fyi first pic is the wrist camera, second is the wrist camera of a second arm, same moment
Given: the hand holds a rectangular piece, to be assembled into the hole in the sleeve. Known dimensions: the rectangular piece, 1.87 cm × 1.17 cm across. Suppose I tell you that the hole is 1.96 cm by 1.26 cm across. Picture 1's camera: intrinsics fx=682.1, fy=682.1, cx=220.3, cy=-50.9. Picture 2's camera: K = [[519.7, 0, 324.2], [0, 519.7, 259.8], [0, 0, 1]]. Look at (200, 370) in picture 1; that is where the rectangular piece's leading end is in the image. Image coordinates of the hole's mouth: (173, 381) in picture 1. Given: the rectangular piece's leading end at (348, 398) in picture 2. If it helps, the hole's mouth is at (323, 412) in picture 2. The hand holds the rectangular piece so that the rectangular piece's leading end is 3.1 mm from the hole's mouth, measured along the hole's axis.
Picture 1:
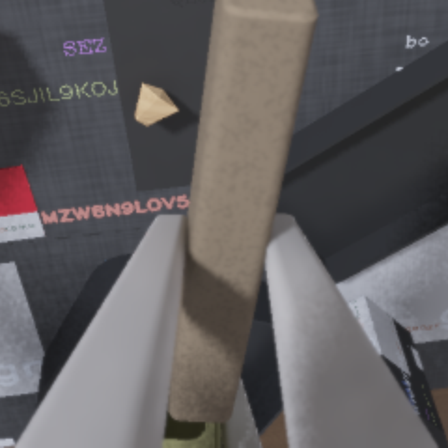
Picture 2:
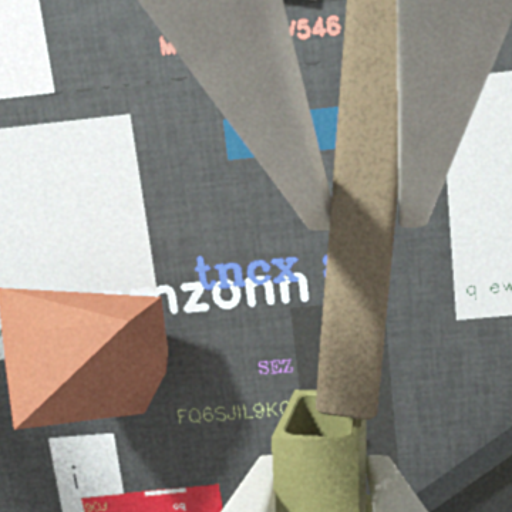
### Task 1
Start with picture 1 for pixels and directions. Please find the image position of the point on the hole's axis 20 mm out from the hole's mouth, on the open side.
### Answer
(172, 316)
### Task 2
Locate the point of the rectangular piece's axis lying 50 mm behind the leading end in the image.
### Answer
(232, 182)
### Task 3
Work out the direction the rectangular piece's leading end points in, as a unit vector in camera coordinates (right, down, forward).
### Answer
[-0.11, 0.88, 0.47]
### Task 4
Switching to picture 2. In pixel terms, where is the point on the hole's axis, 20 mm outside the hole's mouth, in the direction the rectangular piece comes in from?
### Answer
(321, 317)
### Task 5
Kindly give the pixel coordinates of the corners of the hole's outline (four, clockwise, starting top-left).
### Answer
(301, 393), (357, 395), (349, 436), (282, 433)
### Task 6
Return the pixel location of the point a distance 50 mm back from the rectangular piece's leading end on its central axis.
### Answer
(370, 146)
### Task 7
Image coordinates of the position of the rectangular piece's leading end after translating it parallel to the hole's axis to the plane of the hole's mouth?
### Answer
(348, 413)
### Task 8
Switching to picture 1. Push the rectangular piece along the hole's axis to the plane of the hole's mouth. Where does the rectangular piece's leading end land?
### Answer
(200, 380)
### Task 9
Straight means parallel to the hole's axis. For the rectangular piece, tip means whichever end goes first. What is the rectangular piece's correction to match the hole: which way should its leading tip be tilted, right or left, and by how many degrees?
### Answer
Right, 5 degrees
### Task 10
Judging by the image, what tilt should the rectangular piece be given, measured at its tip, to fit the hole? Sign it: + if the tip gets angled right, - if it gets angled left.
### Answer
5°
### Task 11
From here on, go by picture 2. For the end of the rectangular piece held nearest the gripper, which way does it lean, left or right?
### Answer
right
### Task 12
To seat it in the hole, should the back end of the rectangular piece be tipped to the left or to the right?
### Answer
left
